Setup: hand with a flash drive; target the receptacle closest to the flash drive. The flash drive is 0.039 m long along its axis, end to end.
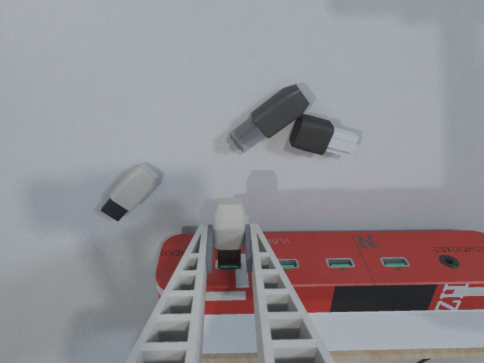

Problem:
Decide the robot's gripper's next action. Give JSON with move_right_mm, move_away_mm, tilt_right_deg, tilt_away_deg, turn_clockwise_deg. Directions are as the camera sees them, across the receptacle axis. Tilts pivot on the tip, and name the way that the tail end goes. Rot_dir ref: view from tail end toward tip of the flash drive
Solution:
{"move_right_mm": 0.0, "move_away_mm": -0.1, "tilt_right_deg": 0, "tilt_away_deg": 0, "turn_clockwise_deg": 0}

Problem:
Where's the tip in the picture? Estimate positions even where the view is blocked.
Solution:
(229,262)

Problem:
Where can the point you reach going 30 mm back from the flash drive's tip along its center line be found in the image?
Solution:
(228,215)

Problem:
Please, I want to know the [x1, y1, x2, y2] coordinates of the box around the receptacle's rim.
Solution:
[217, 261, 241, 267]

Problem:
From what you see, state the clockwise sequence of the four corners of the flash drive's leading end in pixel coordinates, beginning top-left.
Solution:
(217,259), (240,259), (240,264), (217,265)

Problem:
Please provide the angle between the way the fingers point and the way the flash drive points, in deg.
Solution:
90 deg

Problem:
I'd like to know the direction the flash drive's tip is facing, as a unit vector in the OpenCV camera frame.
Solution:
[-0.01, 0.87, 0.50]

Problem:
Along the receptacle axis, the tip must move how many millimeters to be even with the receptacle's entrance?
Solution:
1.6 mm

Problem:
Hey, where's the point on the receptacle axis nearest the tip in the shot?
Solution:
(229,262)

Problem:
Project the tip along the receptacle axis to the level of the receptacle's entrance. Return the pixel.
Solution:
(229,264)
